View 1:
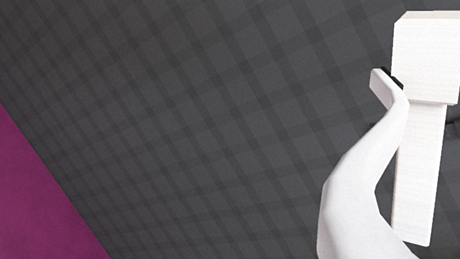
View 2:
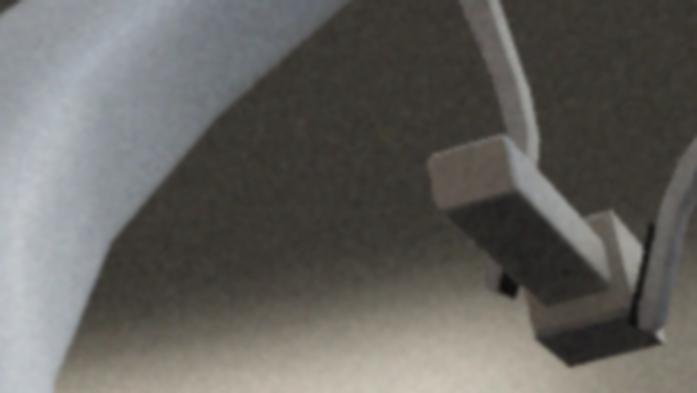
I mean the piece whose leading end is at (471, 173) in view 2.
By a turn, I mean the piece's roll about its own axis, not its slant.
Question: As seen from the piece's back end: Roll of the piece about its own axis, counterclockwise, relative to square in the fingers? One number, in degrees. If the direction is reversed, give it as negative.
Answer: -28

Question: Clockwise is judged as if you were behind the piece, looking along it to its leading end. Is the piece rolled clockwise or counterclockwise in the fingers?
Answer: Clockwise

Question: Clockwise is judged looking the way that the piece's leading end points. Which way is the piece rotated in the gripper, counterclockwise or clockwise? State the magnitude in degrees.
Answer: Clockwise, 28°
